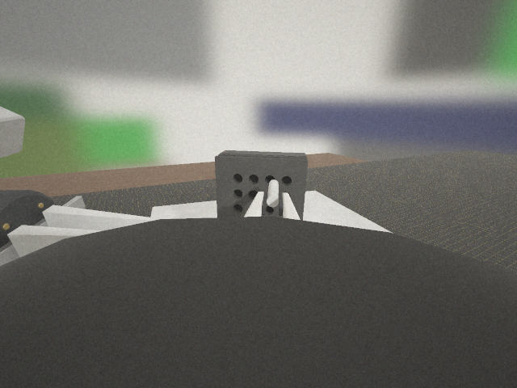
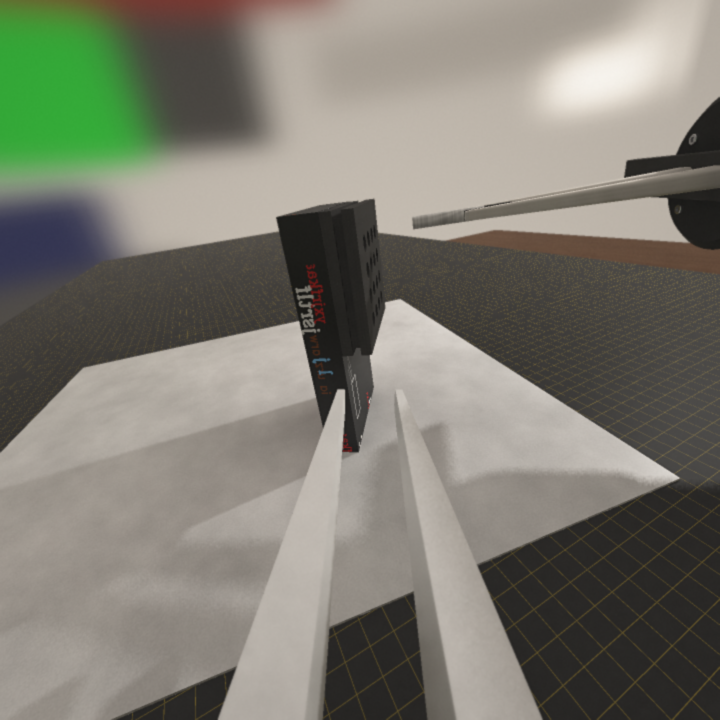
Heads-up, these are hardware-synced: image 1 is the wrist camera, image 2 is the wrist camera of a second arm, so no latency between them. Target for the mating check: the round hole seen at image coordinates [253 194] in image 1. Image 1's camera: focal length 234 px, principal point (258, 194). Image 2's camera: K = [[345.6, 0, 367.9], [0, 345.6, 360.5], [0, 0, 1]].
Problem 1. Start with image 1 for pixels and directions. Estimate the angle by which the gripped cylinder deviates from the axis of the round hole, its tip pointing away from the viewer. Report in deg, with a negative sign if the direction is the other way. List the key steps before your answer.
If it were straight, the gripped cylinder would be seen about 17° from end-on
It's seen about 15° from end-on
Its rear end leans 17 - 15 = 2° toward the viewer, so its tip points away from the viewer
So: +2
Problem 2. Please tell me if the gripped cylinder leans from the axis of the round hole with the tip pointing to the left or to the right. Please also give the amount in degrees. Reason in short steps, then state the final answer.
Tip at (273, 184)
30 mm back along its center line: (272, 197)
If it were straight, that would be at (271, 198)
The difference has a component of 1.2 px to the right
At about 1.69 px/mm, that's 1.2 / 1.69 = 0.7 mm
Its rear end leans asin(0.7 / 30) = 1° that way, so its tip points to the left
So: left, 1°
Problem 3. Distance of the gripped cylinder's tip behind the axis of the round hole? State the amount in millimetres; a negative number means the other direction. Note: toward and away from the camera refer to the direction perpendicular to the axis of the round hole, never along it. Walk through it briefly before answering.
Image 1: tip at (273, 184), round hole at (253, 194)
Image 2: tip at (412, 223), round hole at (371, 264)
Let g be the gap along the axis, d the offset away from image 1's camera, and s the offset to the right in image 1
s ≈ 12.5 mm
In image 1 it looks -12.4 mm out along the axis: 0.35 g + 0.93 d - 0.09 s = -12.4
In image 2 it looks 24.7 mm out along the axis: 0.99 g - 0.01 d + 0.15 s = 24.7
Solving: g = 22.8 mm, d = -20.7 mm
So: -20.7
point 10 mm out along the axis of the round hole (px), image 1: (251, 199)
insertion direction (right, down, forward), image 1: [0.11, -0.32, 0.94]
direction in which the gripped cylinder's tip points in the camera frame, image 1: [0.08, -0.29, 0.95]
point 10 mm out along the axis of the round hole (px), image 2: (389, 262)
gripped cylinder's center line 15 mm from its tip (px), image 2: (439, 218)
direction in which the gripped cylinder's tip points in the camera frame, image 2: [-0.98, 0.09, 0.16]
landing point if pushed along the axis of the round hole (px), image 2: (371, 227)
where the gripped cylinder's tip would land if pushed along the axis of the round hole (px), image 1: (275, 176)
